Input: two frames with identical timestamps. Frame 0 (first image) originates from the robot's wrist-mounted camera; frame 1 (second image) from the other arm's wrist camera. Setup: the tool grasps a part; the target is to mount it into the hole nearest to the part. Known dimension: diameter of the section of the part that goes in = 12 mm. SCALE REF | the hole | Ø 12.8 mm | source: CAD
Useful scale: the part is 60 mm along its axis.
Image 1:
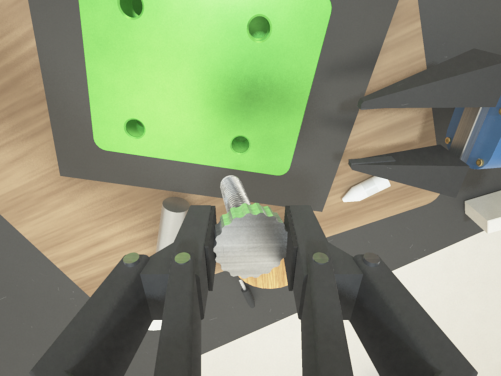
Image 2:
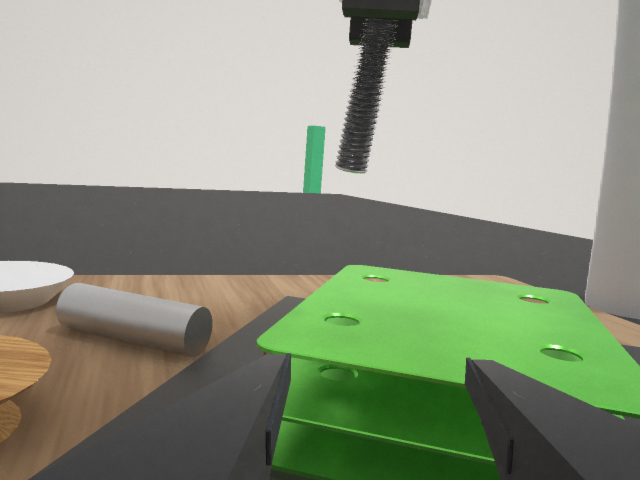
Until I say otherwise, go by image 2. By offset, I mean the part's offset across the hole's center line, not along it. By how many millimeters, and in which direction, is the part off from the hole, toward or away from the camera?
4 mm away from the camera
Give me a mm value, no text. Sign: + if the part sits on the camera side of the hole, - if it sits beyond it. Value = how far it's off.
-4
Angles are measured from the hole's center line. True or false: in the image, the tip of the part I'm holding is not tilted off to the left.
False
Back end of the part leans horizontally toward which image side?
Right
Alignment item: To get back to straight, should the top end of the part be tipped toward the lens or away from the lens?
The top end should be tipped 11° away from the lens.
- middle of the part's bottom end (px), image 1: [230, 184]
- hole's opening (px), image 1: [240, 145]
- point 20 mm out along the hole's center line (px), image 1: [239, 156]
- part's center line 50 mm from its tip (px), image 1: [247, 232]
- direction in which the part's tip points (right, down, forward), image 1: [-0.18, -0.39, 0.90]
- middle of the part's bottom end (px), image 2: [350, 169]
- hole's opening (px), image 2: [342, 319]
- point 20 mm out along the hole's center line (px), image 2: [346, 264]
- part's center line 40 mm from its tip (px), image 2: [374, 50]
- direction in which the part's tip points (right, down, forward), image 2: [-0.18, 0.92, 0.34]
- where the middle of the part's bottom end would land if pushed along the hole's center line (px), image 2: [338, 315]
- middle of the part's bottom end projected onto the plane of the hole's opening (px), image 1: [234, 147]
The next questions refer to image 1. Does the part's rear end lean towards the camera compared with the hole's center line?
yes
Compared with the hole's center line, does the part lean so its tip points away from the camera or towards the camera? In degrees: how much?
away, 8 deg
